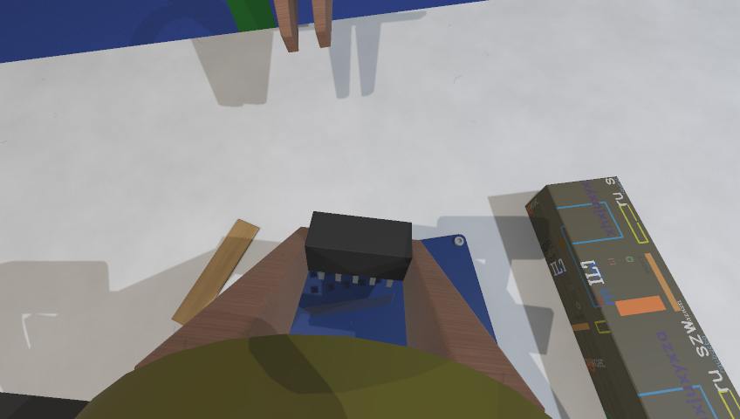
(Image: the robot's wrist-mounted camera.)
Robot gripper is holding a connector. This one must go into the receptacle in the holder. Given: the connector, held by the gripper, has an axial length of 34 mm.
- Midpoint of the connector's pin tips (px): (356, 273)
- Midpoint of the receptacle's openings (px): (345, 276)
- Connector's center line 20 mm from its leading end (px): (358, 251)
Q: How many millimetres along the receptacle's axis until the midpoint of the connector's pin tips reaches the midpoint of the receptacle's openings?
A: Can't tell exactly when looking along the axis: probably 6 to 23 mm. A look from the side would settle it.
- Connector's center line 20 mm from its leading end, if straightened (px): (353, 261)
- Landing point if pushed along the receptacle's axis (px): (357, 277)
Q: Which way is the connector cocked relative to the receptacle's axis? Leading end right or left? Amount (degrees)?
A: 6° left
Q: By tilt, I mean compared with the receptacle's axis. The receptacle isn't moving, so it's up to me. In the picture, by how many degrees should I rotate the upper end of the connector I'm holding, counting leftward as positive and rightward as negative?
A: 6°
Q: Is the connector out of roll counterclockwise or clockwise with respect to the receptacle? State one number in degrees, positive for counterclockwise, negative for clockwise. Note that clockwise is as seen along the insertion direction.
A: -13
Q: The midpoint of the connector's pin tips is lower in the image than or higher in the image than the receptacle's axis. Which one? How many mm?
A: 0.5 mm lower
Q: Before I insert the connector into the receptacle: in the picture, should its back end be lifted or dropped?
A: Dropped
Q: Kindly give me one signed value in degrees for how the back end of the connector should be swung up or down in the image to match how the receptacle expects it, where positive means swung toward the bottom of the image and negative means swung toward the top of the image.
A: +13°
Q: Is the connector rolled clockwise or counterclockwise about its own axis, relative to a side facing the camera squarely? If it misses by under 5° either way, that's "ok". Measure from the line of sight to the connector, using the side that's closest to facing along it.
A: ok
